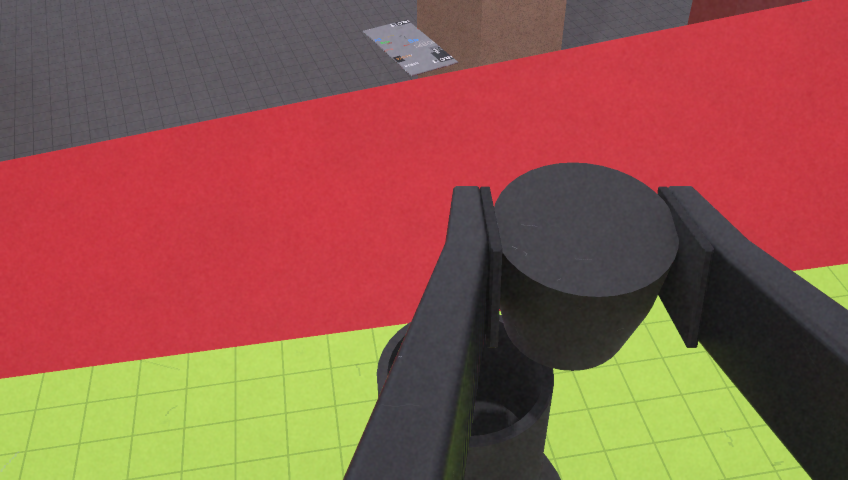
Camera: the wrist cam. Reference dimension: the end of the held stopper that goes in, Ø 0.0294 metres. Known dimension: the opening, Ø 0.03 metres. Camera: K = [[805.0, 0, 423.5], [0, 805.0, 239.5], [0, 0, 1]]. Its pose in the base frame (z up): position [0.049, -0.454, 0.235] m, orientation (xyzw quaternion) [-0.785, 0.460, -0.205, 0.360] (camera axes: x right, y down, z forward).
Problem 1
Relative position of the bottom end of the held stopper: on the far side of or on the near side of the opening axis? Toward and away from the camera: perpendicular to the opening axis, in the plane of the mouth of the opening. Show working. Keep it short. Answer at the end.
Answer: Bottom at [564, 318], opening at [465, 370]
Gap along the axis ≈ 8.0 mm
Pushed straight in, it lands at [560, 346]
Its miss has a component of 34.6 px to the far side
Scale that way ≈ 3.9 px/mm
Offset = 34.6 / 3.9 = 8.9 mm
=> Far side

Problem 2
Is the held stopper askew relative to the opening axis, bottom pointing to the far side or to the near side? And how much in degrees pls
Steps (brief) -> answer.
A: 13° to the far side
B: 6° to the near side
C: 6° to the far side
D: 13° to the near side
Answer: Bottom at [564, 318]
20 mm back along its center line: [579, 248]
If it were straight, that would be at [576, 240]
The difference has a component of 7.8 px to the near side
At about 3.75 px/mm, that's 7.8 / 3.75 = 2.1 mm
Its rear end leans asin(2.1 / 20) = 6° that way, so its bottom points to the far side
=> C

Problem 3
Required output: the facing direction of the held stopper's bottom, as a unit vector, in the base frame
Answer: [0.09, 0.06, -0.99]

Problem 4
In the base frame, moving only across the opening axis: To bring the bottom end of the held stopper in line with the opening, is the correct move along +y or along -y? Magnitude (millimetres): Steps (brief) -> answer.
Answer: Move right ≈ -17.9 mm, along [0.35, -0.94, 0.00]
Move to the far side ≈ -8.9 mm, along [0.94, 0.35, 0.00]
y: -17.9 × -0.94 + -8.9 × 0.35 = 13.7 mm
=> +y, 13.7 mm

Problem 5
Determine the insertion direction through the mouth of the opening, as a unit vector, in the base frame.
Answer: [0.00, 0.00, -1.00]

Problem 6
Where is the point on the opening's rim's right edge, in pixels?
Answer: [543, 379]

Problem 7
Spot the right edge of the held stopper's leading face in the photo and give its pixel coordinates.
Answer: [626, 326]

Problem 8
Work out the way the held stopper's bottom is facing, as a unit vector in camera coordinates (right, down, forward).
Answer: [0.00, 0.68, 0.73]

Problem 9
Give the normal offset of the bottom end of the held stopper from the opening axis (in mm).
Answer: 20.0 mm
